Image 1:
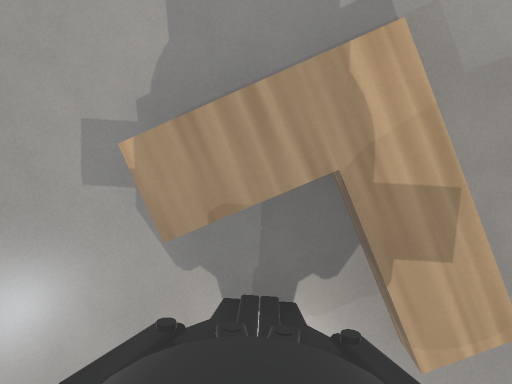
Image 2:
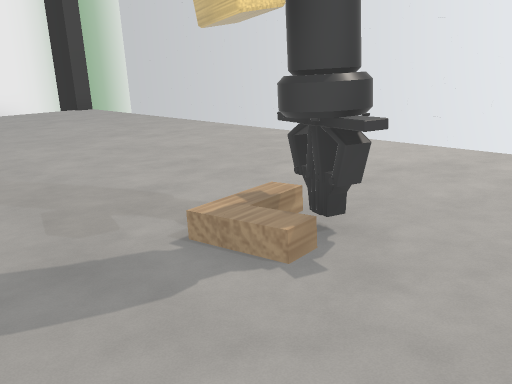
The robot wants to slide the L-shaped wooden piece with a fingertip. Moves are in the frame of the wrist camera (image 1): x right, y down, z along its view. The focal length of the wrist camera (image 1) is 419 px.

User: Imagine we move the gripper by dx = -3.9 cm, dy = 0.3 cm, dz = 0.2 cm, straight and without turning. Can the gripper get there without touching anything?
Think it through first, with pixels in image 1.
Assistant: Path of the gripper's tip: [258, 323] to [126, 332]
Height above the table: 1.2 cm to 1.2 cm
Nothing is in the way.
Answer: Yes.
